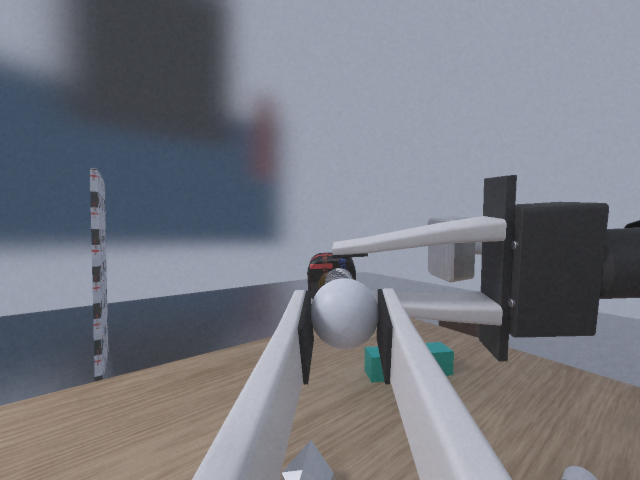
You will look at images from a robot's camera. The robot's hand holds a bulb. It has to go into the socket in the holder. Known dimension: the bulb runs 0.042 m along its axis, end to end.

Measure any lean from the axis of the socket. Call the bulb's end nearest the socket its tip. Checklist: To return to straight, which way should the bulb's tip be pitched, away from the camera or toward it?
The tip should be pitched 4.8° away from the camera.
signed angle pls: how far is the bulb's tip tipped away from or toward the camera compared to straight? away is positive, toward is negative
-4.8°
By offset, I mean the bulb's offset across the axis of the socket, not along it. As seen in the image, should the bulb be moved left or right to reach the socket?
Left
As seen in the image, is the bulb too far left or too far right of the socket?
Too far right
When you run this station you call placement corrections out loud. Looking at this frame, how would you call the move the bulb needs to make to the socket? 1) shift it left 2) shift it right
1
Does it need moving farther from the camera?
Yes.
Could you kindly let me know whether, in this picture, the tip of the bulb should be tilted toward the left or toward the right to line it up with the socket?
The tip should be tilted toward the right.
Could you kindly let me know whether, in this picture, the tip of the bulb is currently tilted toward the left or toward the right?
The tip is tilted toward the left.
